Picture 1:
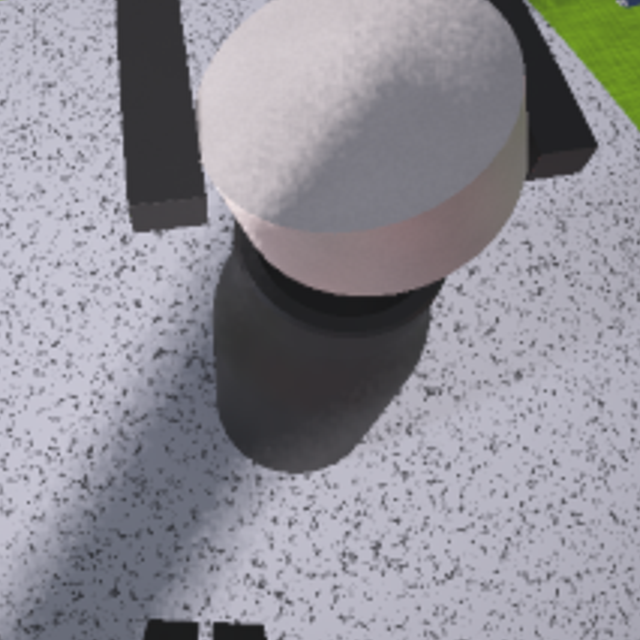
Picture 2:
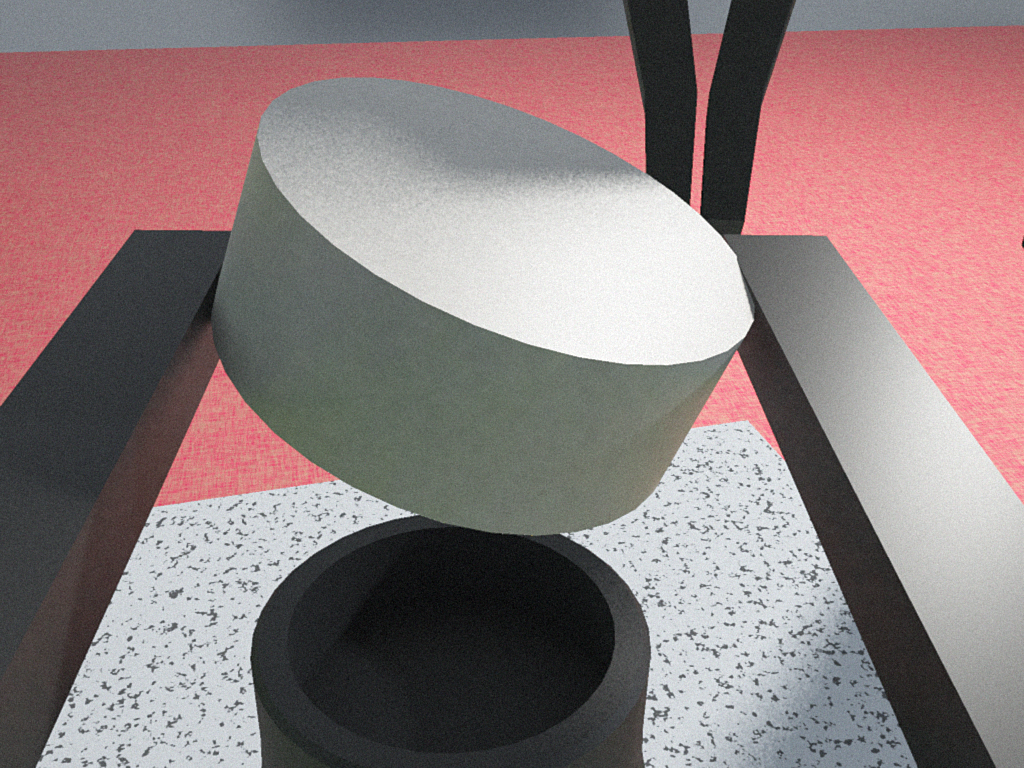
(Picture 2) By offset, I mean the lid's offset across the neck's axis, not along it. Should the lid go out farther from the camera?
No
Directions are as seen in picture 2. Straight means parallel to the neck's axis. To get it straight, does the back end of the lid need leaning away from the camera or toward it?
Away from the camera
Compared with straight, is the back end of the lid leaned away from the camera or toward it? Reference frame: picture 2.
Toward the camera
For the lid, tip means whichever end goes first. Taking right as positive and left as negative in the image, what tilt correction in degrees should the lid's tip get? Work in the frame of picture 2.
19°
